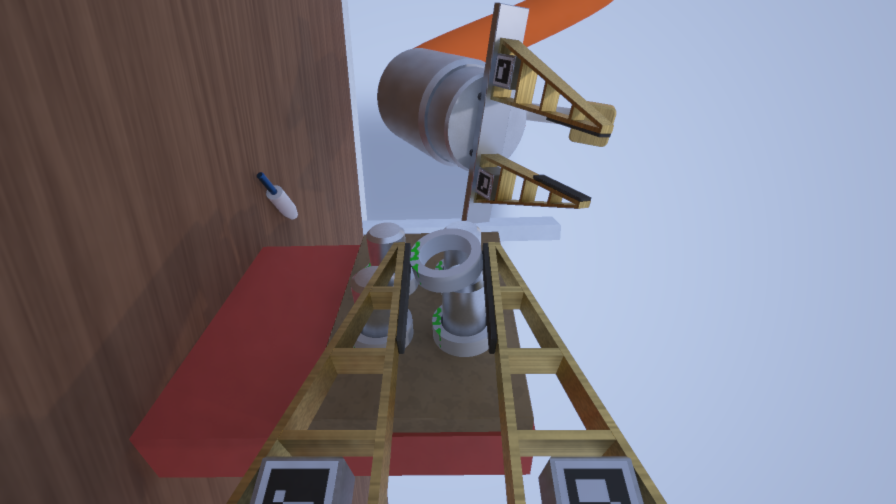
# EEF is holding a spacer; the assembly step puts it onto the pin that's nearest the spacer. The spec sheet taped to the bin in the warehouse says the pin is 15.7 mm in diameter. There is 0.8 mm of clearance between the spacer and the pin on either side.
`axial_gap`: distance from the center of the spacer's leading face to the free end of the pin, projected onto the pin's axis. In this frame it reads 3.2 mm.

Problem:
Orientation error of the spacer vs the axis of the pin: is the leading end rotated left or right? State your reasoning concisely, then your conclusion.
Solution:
Leading end at [448, 267]
10 mm back along its center line: [443, 244]
If it were straight, that would be at [447, 241]
The difference has a component of 4.3 px left
At about 3.12 px/mm, that's 4.3 / 3.12 = 1.4 mm
Its back end leans asin(1.4 / 10) = 8° that way, so its leading end points right
So: Right

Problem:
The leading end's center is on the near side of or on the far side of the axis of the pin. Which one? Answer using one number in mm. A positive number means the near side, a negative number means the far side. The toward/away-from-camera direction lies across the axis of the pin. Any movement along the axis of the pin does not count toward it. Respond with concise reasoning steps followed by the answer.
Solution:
Leading end at [448, 267], pin at [463, 274]
Gap along the axis ≈ 3.2 mm
Pushed straight on, it lands at [448, 274]
Its miss has a component of 0.3 px to the far side
Scale that way ≈ 1.77 px/mm
Offset = 0.3 / 1.77 = 0.2 mm
So: -0.2

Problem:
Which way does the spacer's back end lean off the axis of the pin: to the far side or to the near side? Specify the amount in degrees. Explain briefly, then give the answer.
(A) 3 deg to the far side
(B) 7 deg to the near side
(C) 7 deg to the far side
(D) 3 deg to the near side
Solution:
If it were straight, the spacer would be seen about 54° from end-on
It's seen about 47° from end-on
Its back end leans 54 - 47 = 7° to the near side, so its leading end points to the far side
So: B
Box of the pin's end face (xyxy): [445, 264, 482, 285]
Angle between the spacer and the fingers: 95 deg
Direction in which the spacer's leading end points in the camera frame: [0.17, 0.74, 0.66]
